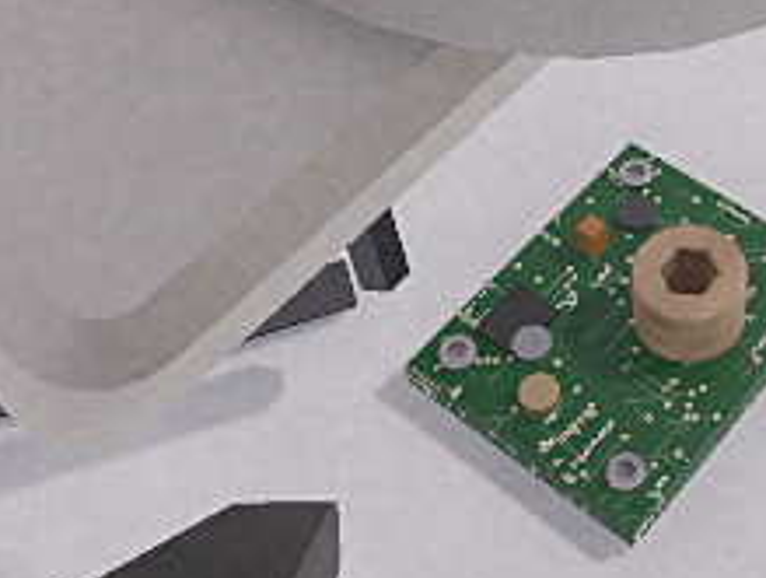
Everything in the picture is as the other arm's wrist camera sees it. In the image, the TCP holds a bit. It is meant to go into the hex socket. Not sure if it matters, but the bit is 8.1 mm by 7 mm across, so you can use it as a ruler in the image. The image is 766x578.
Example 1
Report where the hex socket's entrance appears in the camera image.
[688, 270]

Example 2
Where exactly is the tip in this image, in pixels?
[383, 271]

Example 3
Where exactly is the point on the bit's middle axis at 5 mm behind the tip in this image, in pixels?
[376, 251]

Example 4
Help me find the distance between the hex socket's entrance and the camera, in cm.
21.6 cm

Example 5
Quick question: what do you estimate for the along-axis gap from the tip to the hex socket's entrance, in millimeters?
3 mm

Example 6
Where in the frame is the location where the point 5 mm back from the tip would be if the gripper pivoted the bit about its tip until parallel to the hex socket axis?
[377, 249]

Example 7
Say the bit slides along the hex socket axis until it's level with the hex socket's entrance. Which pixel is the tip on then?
[386, 285]

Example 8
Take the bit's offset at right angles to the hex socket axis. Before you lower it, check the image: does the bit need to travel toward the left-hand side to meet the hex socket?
No

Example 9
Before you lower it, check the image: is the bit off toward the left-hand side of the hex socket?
Yes
